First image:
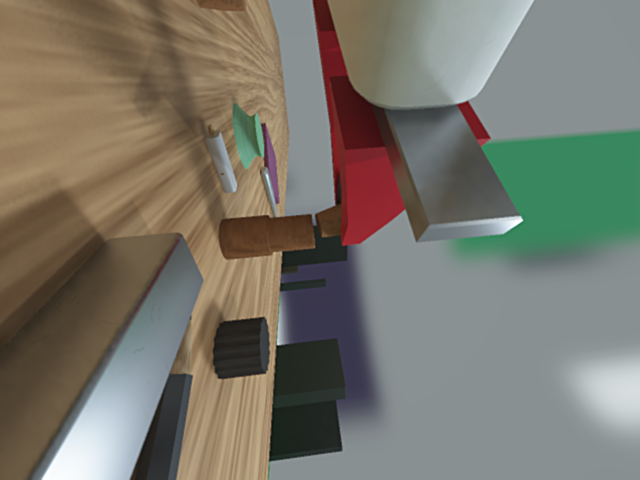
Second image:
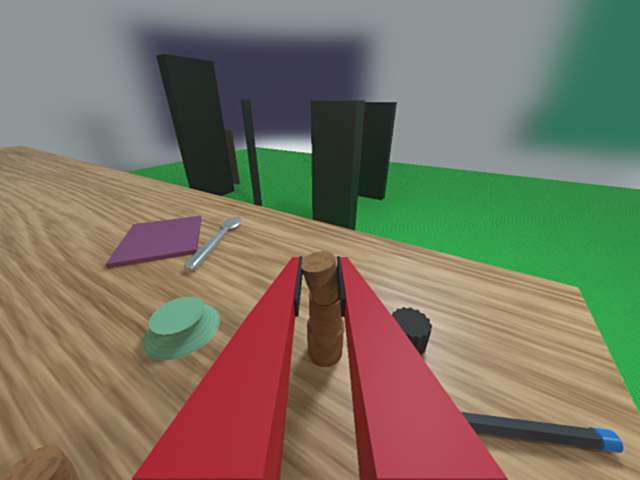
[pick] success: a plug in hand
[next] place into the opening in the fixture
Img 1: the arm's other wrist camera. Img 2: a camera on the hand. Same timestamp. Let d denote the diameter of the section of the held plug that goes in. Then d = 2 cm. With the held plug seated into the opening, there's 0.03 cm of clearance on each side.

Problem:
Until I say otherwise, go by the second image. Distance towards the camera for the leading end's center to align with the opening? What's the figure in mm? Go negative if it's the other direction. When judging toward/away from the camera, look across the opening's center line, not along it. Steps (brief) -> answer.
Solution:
The second image: leading end at [325, 296], opening at [325, 293]
The first image: leading end at [318, 225], opening at [313, 230]
Let g be the gap along the axis, d the offset away from the second image's camera, and s the offset to the right in the second image
s ≈ 0.1 mm
In the second image it looks -1.5 mm out along the axis: 0.75 g + 0.66 d = -1.5
In the first image it looks 3.8 mm out along the axis: 1.0 g - 0.02 d + 0.01 s = 3.8
Solving: g = 3.7 mm, d = -6.4 mm
=> -6.4
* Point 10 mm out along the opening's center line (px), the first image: [327, 229]
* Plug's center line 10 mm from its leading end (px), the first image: [333, 221]
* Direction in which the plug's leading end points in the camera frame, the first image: [-0.96, 0.26, -0.14]
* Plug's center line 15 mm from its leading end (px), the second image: [321, 277]
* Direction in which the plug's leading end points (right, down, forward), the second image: [0.19, 0.87, 0.45]
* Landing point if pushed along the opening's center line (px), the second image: [325, 300]
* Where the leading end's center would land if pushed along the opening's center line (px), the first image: [312, 226]
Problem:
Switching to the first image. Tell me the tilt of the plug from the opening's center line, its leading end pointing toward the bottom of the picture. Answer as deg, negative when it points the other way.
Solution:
9
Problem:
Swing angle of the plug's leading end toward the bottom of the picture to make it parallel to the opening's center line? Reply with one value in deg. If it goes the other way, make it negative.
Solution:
-9
